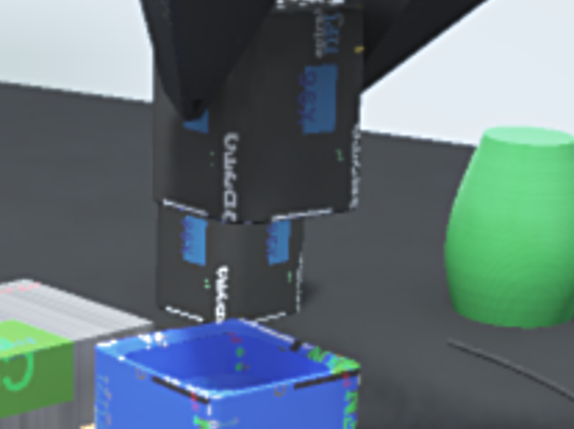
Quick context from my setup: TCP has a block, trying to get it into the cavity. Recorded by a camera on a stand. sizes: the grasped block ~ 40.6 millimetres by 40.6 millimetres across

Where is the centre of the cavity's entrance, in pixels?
(227, 356)
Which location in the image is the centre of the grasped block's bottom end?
(254, 204)
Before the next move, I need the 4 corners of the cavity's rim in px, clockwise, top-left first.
(109, 347), (239, 323), (345, 364), (214, 393)
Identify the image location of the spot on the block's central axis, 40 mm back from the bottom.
(257, 37)
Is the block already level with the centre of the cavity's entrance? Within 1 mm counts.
No
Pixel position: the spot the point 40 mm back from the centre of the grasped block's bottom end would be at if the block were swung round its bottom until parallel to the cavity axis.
(262, 38)
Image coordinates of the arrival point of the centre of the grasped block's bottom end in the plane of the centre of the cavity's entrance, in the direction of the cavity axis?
(247, 348)
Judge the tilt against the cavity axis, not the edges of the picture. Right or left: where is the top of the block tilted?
left
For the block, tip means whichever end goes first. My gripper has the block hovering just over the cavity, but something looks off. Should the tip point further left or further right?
Further left.
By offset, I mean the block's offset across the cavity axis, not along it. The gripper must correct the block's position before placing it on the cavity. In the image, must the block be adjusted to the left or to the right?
To the left
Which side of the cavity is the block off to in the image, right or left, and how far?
Right, 5 mm
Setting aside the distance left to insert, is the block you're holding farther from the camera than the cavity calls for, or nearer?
Farther
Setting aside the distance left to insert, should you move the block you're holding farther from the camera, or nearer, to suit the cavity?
Nearer
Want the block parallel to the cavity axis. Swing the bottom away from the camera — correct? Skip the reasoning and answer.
Yes
